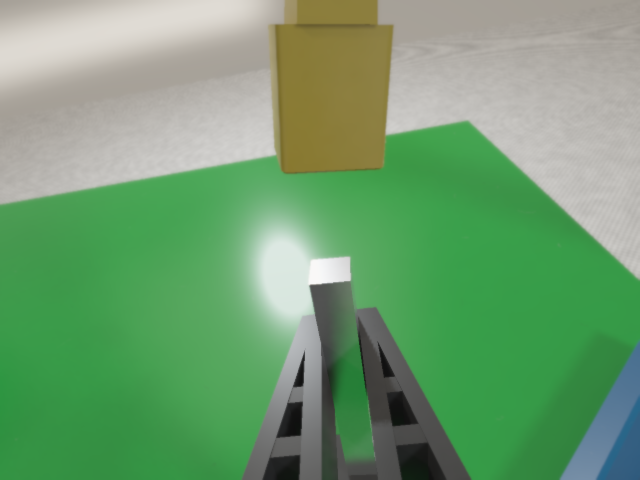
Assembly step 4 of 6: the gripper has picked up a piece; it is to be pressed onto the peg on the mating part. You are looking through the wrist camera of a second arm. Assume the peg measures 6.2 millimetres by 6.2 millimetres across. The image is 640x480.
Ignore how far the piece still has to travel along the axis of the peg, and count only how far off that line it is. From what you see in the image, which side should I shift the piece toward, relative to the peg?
The left
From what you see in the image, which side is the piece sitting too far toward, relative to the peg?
The right
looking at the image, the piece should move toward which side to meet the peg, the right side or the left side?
the left side
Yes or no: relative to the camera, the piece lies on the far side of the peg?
Yes
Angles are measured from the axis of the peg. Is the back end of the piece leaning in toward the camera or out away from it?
away
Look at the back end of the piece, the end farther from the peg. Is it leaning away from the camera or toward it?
Away
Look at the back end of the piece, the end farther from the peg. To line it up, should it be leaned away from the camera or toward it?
Toward it
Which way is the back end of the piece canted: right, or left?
It's canted right.
